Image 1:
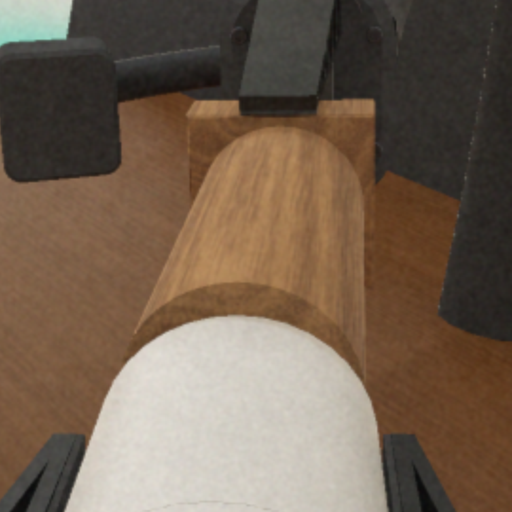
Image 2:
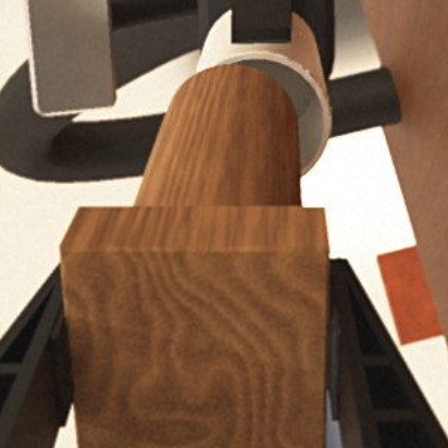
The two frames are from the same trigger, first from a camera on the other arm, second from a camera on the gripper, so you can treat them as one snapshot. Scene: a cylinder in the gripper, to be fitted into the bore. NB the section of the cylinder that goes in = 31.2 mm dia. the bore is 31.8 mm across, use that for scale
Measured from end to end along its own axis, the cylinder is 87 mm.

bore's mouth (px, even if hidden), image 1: (238, 442)
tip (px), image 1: (241, 396)
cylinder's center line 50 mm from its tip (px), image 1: (272, 252)
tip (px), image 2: (231, 127)
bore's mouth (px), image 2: (257, 124)
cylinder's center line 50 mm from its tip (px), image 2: (217, 230)
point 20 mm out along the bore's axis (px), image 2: (255, 153)
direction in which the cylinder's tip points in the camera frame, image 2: [-0.01, -0.31, 0.95]
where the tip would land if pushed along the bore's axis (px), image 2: (232, 126)
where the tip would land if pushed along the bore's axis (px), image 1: (241, 400)
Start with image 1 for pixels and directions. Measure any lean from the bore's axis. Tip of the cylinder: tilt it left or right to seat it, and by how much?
Right by 3°
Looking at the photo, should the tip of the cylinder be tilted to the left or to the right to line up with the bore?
To the right.
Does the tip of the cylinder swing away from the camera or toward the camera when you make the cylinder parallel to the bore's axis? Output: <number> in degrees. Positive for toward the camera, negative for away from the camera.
+1
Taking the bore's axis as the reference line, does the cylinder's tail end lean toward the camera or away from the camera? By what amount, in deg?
toward, 1°
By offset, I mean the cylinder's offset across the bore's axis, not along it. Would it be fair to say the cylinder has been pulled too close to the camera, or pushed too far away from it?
pulled
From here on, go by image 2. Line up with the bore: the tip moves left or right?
right
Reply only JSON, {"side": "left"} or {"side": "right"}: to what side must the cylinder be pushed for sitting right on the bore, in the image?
{"side": "right"}
